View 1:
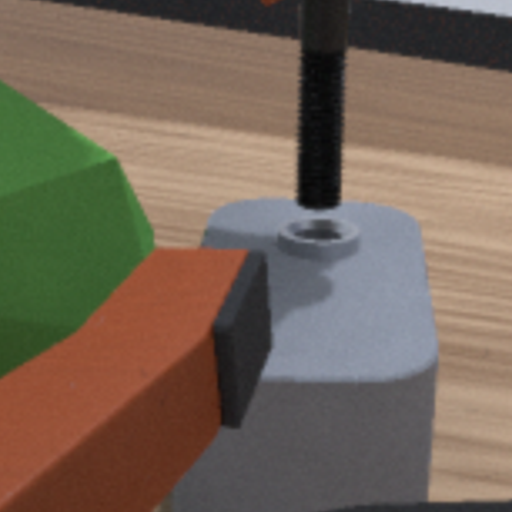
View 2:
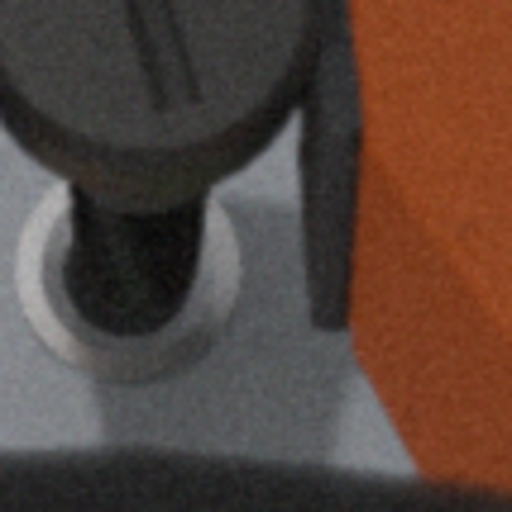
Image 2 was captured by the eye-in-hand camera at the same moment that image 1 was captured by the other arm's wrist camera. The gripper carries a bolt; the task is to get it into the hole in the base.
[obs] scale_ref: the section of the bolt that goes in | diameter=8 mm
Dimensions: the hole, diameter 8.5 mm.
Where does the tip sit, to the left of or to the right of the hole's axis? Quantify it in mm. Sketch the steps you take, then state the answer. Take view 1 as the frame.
Tip at (318, 203), hole at (319, 229)
Gap along the axis ≈ 5.0 mm
Pushed straight in, it lands at (317, 230)
Its miss has a component of 1.8 px to the left
Scale that way ≈ 5.86 px/mm
Offset = 1.8 / 5.86 = 0.3 mm
Final answer: Left, 0.3 mm
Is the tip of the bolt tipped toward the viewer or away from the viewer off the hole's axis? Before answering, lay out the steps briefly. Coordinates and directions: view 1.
If it were straight, the bolt would be seen about 72° from end-on
It's seen about 70° from end-on
Its upper end leans 72 - 70 = 2° toward the viewer, so its tip points away from the viewer
Final answer: Away
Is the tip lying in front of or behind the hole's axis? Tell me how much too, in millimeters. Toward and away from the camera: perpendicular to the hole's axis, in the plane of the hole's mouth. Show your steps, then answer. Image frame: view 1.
Tip at (318, 203), hole at (319, 229)
Gap along the axis ≈ 5.0 mm
Pushed straight in, it lands at (317, 230)
Its miss has a component of 1.3 px toward the viewer
Scale that way ≈ 1.94 px/mm
Offset = 1.3 / 1.94 = 0.7 mm
Final answer: In front, 0.7 mm
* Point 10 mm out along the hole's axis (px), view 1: (320, 174)
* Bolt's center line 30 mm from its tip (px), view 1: (323, 29)
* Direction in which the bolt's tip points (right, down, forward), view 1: [-0.08, 0.92, 0.39]
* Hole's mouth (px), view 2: (128, 267)
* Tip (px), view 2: (137, 253)
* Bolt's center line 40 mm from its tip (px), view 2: (142, 73)
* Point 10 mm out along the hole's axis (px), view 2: (123, 234)
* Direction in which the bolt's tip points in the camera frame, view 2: [0.03, 0.31, 0.95]
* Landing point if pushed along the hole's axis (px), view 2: (139, 269)
